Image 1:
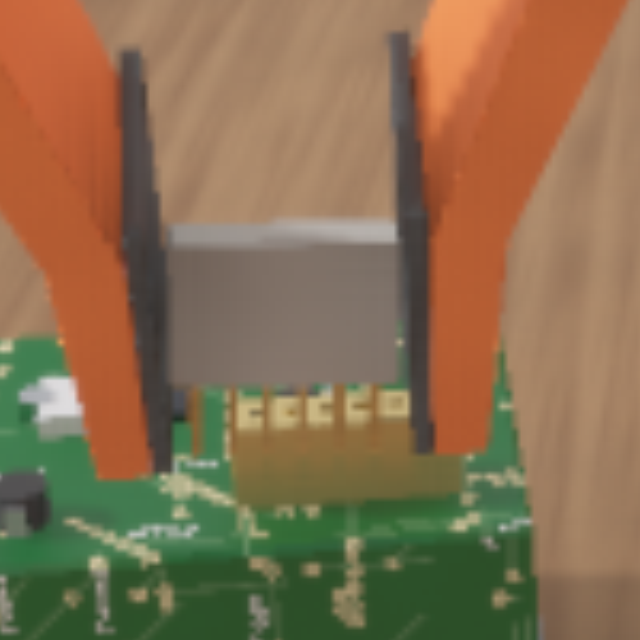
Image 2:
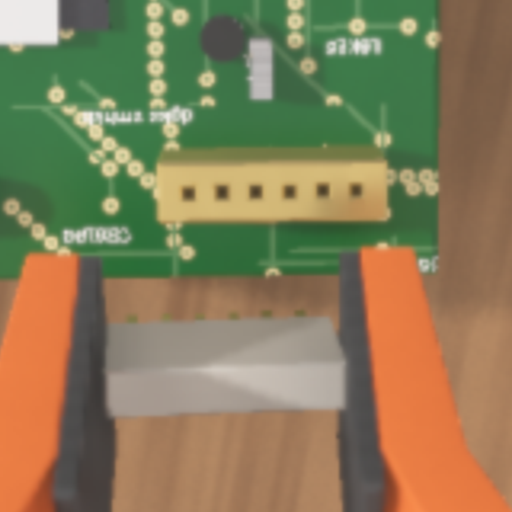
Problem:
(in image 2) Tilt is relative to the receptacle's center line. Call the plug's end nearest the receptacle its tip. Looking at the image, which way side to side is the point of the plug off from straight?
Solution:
Left
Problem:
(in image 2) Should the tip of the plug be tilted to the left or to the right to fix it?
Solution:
The tip should be tilted to the right.
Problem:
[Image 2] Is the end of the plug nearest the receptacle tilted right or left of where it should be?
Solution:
left
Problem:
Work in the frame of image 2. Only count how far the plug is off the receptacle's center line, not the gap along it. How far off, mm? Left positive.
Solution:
6.0 mm
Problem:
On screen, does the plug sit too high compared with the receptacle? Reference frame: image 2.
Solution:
No
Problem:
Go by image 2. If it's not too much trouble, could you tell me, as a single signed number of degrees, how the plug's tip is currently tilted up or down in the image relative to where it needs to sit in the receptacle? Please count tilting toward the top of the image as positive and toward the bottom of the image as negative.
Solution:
+2°
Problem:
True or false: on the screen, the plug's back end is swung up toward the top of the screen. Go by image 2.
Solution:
False
